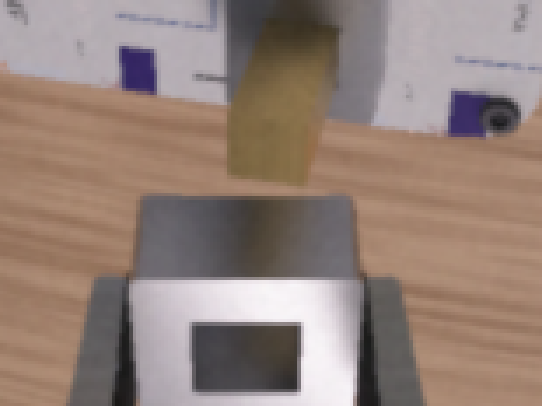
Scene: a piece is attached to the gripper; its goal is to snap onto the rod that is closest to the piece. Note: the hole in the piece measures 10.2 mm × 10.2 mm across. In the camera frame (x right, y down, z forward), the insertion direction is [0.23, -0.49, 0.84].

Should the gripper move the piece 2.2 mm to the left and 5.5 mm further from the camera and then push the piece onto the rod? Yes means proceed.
No. Tilt the piece's tail end 13 degrees to the left and 4 degrees further from the camera, pivoting on its leading end. Then make that move, and slide it straight on.
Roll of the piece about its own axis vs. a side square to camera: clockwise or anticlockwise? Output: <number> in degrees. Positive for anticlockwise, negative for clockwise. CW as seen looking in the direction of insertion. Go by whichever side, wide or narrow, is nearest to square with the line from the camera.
0
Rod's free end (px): [266, 151]
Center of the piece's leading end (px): [246, 270]
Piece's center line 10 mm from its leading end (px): [246, 344]
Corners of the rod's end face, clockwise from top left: [227, 113], [307, 125], [305, 187], [227, 175]
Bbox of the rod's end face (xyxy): [227, 113, 307, 187]
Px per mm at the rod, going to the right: 8.4
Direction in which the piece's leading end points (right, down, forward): [0.00, -0.49, 0.87]
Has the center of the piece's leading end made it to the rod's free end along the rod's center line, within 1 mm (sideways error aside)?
No
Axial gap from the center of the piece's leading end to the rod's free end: 24.7 mm
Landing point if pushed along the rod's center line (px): [295, 123]
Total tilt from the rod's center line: 13 degrees
